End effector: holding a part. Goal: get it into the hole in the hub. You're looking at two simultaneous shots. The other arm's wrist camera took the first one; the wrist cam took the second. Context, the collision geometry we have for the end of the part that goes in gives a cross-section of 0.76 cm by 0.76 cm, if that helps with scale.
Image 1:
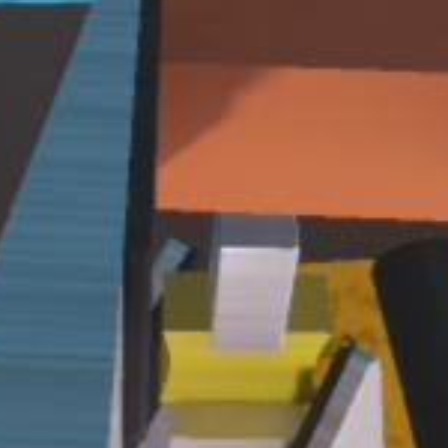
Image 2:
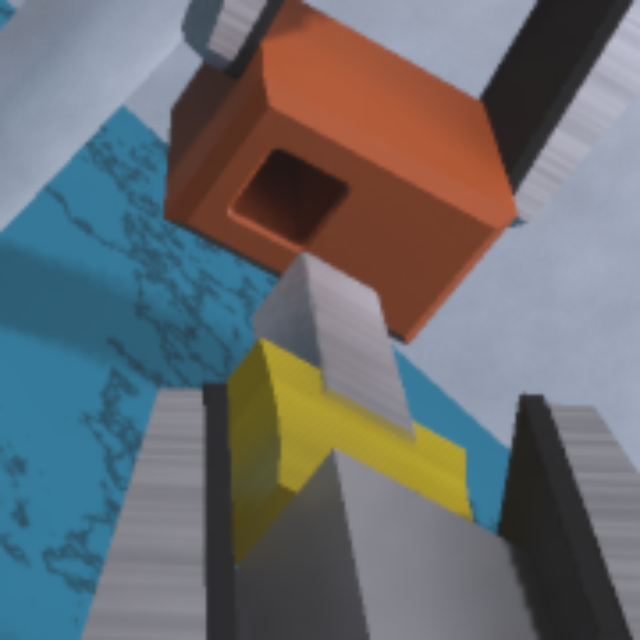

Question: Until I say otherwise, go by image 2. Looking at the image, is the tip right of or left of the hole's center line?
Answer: right
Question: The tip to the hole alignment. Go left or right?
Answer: left
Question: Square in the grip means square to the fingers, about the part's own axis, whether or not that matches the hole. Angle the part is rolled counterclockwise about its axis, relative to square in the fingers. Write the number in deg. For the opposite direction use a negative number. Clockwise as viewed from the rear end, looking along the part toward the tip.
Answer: -30
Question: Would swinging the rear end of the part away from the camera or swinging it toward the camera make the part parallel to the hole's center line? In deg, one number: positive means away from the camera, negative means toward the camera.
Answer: +5
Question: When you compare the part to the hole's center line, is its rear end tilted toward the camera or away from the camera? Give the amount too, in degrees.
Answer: toward, 5°
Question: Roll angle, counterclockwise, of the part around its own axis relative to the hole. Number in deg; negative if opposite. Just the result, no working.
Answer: -2
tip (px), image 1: (257, 213)
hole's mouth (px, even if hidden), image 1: (254, 121)
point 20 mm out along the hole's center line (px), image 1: (241, 221)
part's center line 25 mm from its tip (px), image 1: (241, 335)
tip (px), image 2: (313, 303)
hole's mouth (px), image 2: (288, 200)
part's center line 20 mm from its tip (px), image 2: (341, 447)
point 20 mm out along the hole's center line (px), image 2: (296, 328)
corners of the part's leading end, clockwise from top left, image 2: (301, 247), (378, 291), (325, 358), (249, 316)
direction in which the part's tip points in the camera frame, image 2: [0.03, -0.40, 0.92]
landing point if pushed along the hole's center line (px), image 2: (305, 201)
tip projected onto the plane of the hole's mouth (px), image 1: (270, 130)
